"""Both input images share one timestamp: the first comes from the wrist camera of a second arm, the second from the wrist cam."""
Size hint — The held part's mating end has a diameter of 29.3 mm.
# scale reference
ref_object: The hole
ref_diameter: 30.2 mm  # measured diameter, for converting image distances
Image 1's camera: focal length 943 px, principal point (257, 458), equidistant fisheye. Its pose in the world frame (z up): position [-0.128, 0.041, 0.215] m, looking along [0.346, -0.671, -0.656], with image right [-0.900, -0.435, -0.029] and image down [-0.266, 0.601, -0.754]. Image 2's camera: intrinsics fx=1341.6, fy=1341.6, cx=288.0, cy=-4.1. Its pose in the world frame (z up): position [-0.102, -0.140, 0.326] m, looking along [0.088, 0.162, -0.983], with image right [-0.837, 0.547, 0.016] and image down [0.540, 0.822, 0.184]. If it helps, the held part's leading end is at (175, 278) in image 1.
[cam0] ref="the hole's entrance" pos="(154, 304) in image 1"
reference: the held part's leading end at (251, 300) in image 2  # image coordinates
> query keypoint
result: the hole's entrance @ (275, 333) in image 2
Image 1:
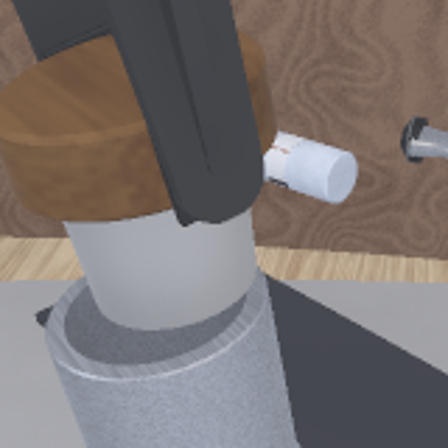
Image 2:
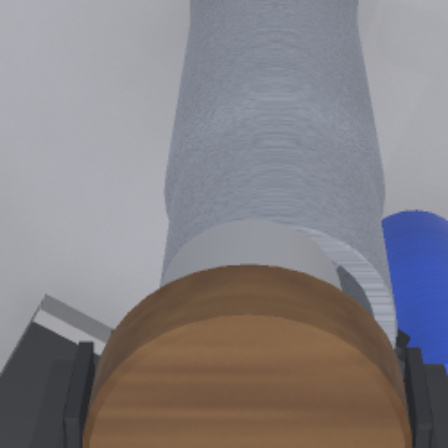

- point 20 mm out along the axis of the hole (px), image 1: (124, 197)
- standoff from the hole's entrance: 0 mm
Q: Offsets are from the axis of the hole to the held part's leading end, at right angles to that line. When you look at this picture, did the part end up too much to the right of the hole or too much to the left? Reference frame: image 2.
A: left
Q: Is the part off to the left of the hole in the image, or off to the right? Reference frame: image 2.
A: It's off to the left.
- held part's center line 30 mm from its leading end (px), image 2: (248, 427)
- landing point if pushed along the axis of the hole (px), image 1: (175, 279)
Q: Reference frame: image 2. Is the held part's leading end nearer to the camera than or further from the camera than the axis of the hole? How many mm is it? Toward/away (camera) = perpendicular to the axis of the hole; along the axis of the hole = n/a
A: nearer, 6 mm
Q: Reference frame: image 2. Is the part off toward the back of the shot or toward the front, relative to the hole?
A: Toward the front
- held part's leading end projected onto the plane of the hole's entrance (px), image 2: (251, 299)
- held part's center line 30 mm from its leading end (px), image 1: (133, 115)
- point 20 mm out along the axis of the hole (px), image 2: (276, 416)
